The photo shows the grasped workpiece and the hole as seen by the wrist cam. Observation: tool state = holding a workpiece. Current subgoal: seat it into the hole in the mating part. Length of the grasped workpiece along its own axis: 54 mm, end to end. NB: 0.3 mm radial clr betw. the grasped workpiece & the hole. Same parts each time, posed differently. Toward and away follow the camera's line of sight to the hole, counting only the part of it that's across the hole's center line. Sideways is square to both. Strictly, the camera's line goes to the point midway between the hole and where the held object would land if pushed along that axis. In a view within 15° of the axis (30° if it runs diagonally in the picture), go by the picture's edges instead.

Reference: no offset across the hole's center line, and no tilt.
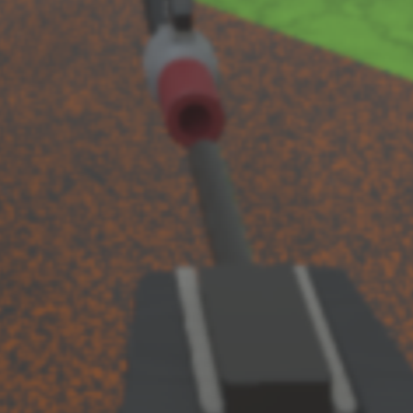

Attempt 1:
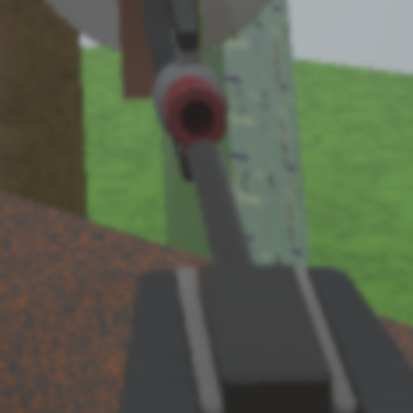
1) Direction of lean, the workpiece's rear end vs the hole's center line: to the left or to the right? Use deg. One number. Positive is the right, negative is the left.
3
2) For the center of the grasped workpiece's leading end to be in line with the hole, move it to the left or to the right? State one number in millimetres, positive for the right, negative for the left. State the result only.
-0.1

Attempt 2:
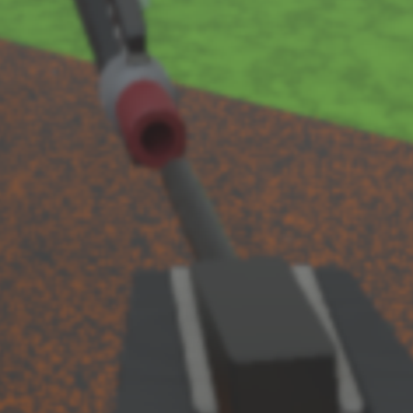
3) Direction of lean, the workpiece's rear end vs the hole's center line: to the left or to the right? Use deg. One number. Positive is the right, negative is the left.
0
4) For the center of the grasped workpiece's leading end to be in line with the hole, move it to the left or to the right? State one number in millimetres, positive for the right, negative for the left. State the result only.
-0.4

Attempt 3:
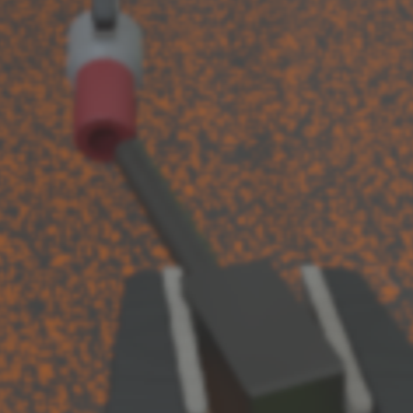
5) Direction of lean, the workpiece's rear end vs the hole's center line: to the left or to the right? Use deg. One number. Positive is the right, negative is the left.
18
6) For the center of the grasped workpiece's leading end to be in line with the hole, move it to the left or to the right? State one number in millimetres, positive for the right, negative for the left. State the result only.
-3.8

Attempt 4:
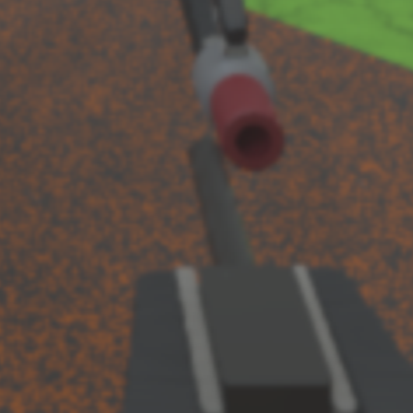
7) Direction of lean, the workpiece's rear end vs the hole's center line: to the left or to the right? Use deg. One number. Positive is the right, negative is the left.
0
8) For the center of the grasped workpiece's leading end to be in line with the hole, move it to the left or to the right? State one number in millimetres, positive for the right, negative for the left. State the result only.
7.8

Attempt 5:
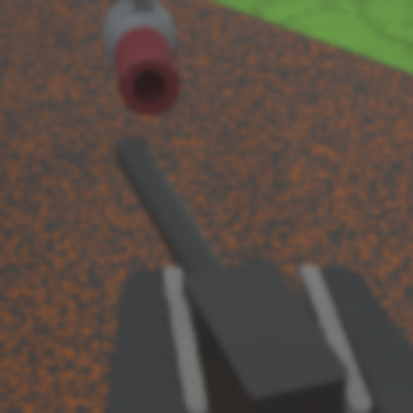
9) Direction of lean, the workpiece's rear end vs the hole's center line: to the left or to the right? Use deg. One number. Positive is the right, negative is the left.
14
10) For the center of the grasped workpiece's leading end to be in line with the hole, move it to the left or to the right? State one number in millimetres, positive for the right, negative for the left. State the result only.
4.5

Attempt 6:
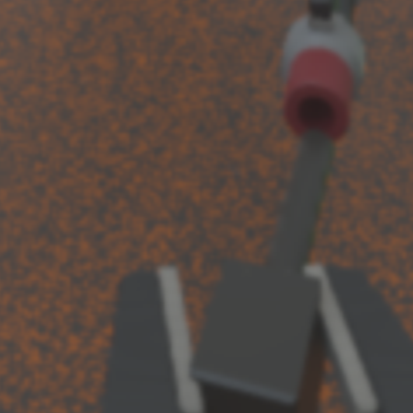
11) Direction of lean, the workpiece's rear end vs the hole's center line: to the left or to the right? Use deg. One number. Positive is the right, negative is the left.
-4
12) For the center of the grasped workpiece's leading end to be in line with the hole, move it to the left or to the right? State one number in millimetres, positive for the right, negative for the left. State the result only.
-0.7
